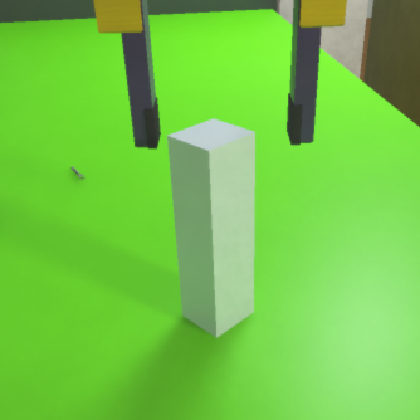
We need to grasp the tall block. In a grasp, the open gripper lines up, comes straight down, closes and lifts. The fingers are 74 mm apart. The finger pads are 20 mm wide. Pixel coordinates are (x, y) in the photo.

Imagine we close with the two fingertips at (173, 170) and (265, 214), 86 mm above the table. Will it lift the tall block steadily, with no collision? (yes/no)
yes
